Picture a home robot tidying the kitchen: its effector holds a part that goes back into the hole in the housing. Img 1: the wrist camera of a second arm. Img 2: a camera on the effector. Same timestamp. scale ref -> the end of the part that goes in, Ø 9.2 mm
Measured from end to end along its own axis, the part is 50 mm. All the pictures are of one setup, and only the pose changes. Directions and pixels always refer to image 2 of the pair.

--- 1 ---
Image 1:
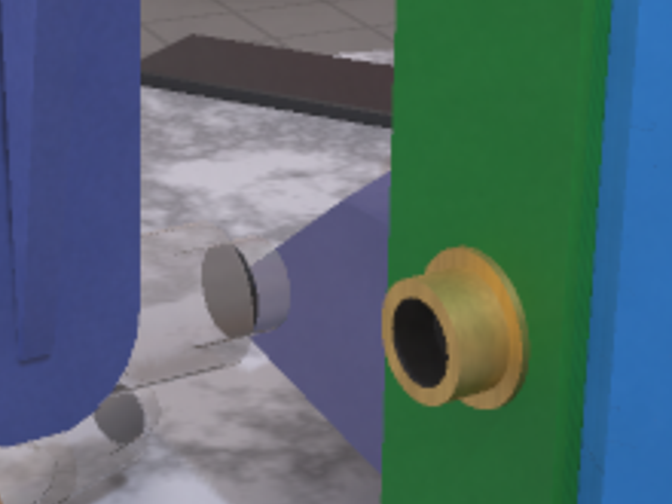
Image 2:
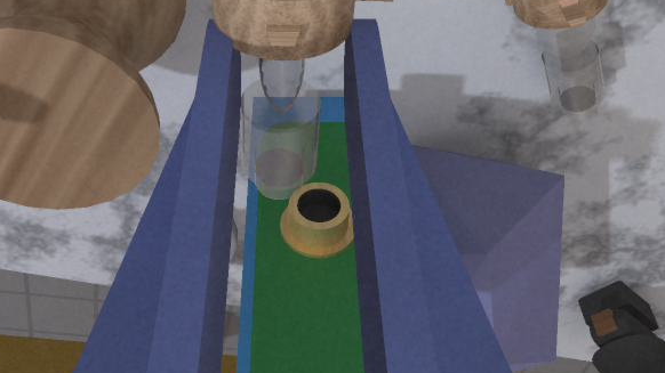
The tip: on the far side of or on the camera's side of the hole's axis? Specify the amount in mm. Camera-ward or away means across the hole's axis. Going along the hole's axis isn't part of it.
Camera's side, 16 mm
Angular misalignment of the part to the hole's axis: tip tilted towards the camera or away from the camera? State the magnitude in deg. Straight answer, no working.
0°

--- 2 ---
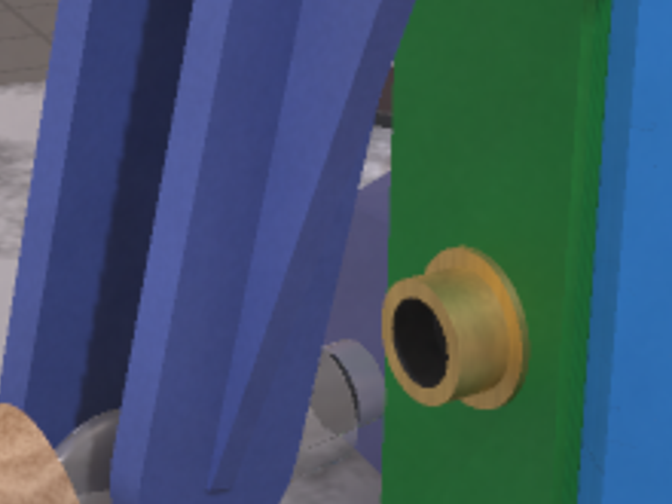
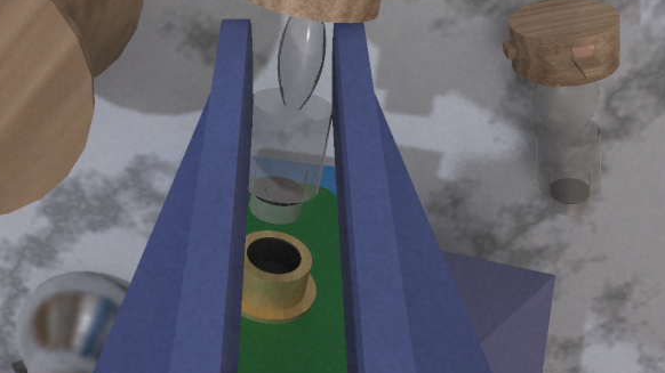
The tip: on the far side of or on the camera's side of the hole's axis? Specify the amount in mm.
Far side, 1 mm
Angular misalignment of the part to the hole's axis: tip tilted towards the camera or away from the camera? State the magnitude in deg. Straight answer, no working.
Towards, 6°

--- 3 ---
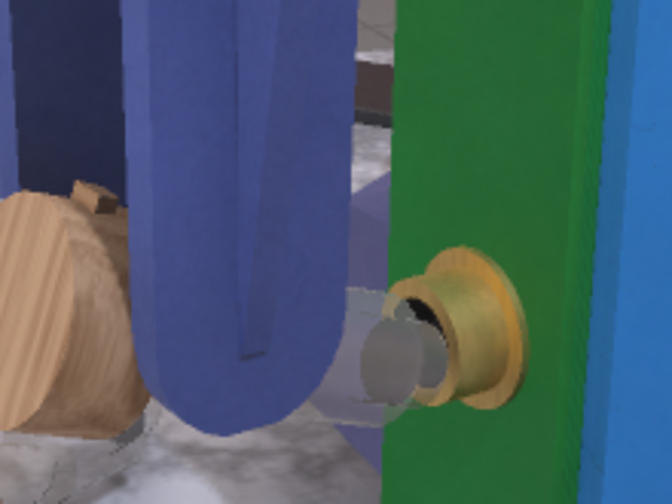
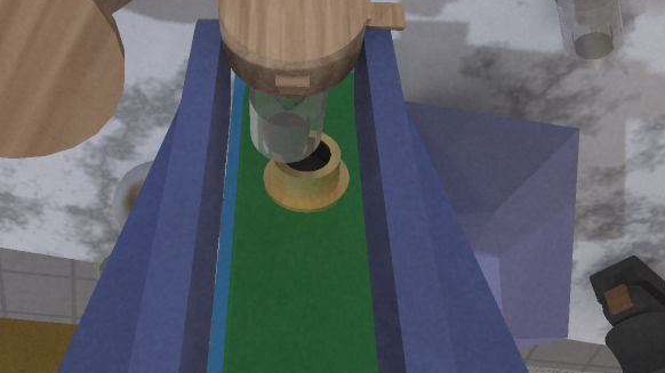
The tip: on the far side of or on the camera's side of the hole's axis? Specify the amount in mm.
0 mm
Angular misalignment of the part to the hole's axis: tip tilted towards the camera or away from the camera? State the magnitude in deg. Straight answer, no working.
Away, 20°

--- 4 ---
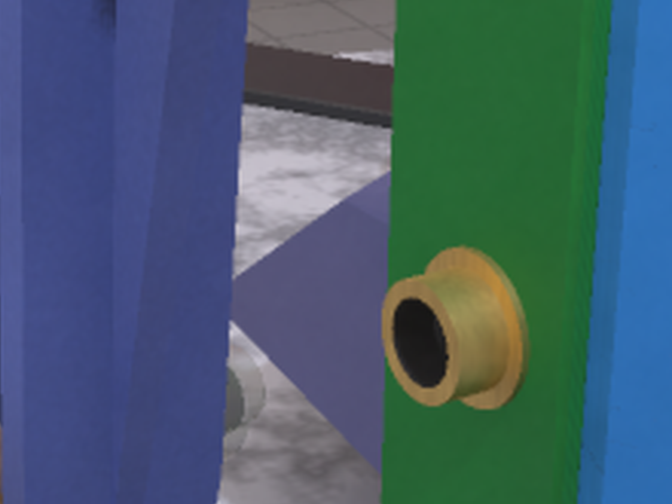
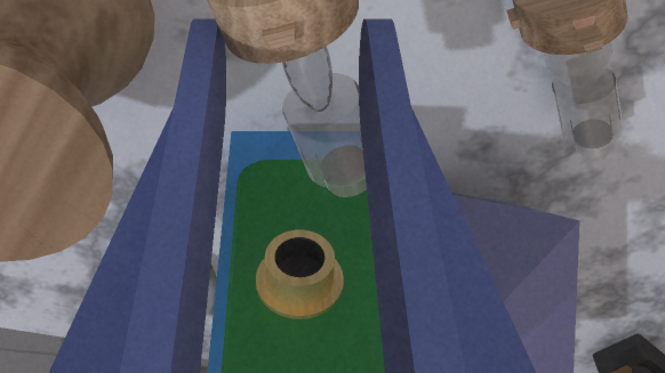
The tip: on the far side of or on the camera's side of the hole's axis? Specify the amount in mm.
Far side, 5 mm
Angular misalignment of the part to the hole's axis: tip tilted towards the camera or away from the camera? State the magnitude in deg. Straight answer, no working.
Away, 3°

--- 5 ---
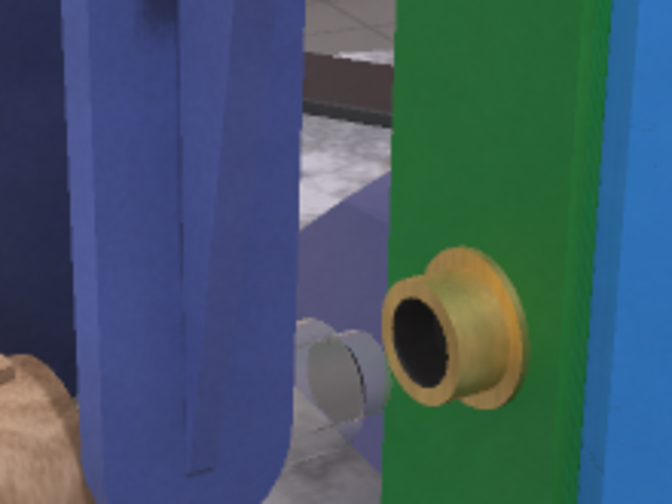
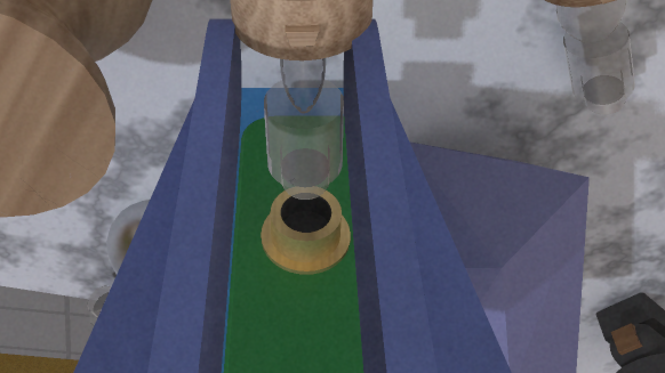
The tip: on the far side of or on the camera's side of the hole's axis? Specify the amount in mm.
Far side, 1 mm
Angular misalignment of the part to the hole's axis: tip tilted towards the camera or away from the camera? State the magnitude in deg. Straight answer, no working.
0°
